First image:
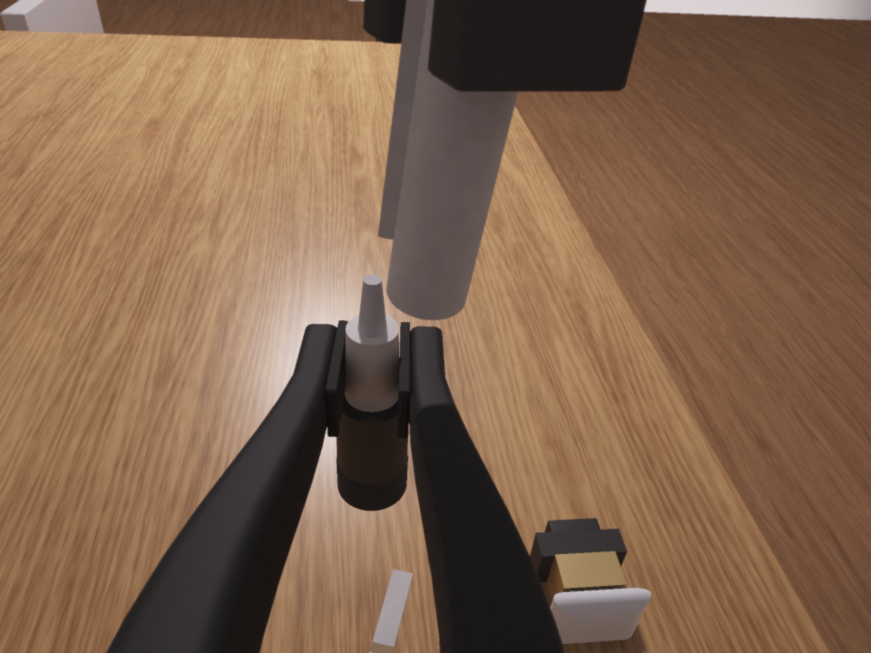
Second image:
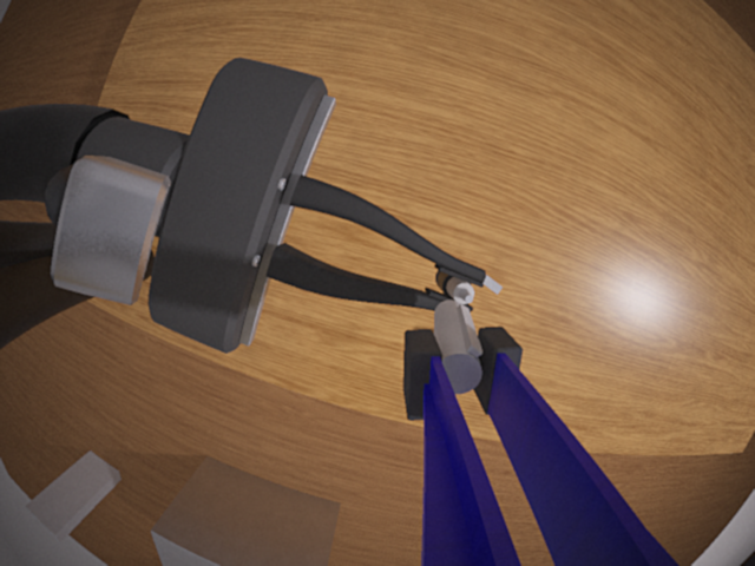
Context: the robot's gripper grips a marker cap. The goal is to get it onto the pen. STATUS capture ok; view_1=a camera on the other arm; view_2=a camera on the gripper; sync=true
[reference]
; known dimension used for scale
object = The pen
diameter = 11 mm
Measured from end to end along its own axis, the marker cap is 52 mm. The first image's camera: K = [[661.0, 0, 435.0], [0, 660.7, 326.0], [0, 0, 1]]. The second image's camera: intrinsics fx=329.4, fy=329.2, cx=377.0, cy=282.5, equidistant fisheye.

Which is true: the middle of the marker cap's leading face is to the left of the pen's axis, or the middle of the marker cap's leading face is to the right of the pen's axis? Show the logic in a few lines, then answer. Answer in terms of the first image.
Leading end at (426, 294), pen at (372, 279)
Gap along the axis ≈ 1.0 mm
Pushed straight on, it lands at (425, 299)
Its miss has a component of 54.0 px to the right
Scale that way ≈ 5.74 px/mm
Offset = 54.0 / 5.74 = 9.4 mm
Final answer: Right
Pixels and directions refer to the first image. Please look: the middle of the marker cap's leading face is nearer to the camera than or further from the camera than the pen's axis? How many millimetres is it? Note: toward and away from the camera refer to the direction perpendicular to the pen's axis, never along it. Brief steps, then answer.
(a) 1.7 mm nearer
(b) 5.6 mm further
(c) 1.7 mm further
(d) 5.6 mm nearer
The first image: leading end at (426, 294), pen at (372, 279)
The second image: leading end at (449, 314), pen at (469, 299)
Let g be the gap along the axis, d the offset away from the first image's camera, and s the offset to the right in the first image
s ≈ 9.4 mm
In the first image it looks -2.4 mm out along the axis: 0.83 g + 0.55 d - 0.03 s = -2.4
In the second image it looks -1.1 mm out along the axis: 0.33 g + 0.87 d + 0.36 s = -1.1
Solving: g = 1.2 mm, d = -5.6 mm
Final answer: d
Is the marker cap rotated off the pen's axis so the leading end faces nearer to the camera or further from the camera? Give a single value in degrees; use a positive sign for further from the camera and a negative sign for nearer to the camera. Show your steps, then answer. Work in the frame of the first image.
Leading end at (426, 294)
30 mm back along its center line: (458, 131)
If it were straight, that would be at (436, 121)
The difference has a component of 6.8 px nearer to the camera
At about 2.61 px/mm, that's 6.8 / 2.61 = 2.6 mm
Its rear end leans asin(2.6 / 30) = 5° that way, so its leading end points further from the camera
Final answer: 5
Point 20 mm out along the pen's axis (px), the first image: (372, 174)
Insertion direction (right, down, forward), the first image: [-0.06, 0.79, 0.61]
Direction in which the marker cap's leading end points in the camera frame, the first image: [-0.16, 0.73, 0.66]
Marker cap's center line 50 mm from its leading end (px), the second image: (457, 371)
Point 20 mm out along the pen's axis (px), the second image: (481, 311)
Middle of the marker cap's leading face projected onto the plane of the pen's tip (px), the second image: (449, 314)
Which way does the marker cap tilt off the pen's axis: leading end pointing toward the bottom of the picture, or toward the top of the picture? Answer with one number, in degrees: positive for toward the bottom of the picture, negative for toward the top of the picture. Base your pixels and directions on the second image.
-3
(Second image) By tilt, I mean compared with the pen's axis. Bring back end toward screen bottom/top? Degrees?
Toward screen top, 3°
